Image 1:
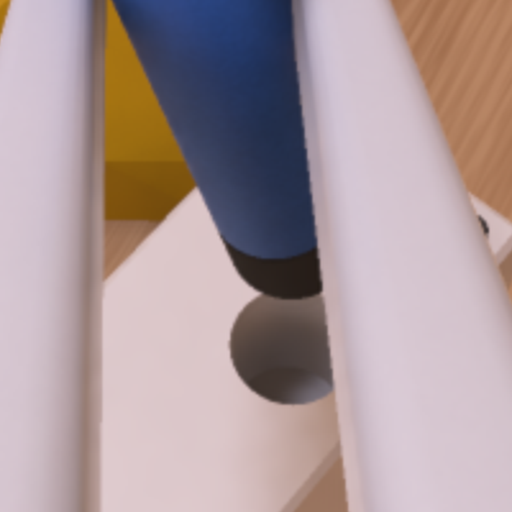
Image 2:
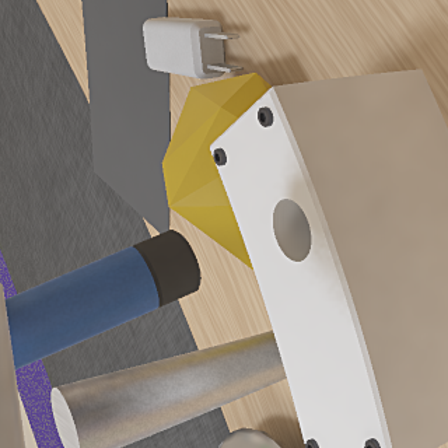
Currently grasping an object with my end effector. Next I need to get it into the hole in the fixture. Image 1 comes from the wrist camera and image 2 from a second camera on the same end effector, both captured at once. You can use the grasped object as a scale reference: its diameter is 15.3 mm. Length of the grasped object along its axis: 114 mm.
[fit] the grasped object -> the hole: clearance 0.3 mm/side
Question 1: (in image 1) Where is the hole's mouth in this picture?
(291, 345)

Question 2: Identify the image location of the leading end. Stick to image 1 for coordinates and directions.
(296, 240)

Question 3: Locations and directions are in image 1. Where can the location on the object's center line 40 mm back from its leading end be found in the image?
(225, 54)

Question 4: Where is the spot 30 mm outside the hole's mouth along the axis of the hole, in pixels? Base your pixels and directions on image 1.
(296, 242)

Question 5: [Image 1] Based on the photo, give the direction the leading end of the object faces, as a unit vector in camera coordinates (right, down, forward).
[0.22, 0.56, 0.80]

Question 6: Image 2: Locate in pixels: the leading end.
(186, 259)

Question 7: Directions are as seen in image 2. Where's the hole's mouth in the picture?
(291, 230)

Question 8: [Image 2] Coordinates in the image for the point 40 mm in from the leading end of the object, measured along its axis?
(27, 327)

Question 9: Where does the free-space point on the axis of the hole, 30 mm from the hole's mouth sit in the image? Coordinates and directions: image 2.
(189, 257)

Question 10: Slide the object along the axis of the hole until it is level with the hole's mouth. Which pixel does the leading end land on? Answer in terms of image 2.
(291, 231)

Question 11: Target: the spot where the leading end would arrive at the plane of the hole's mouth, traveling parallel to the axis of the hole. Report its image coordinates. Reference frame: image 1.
(291, 346)

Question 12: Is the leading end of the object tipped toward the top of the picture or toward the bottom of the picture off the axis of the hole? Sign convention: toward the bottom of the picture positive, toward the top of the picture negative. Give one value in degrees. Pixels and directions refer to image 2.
-7.6

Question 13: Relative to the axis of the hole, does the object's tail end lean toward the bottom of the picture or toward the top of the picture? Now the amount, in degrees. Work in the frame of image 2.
Down, 7.6°

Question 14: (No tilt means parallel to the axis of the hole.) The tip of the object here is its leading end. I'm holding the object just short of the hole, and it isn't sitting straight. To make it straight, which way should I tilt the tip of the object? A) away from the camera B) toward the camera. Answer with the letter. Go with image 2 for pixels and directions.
A

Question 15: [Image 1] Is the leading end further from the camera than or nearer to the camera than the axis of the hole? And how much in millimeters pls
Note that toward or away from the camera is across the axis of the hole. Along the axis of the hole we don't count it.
0 mm
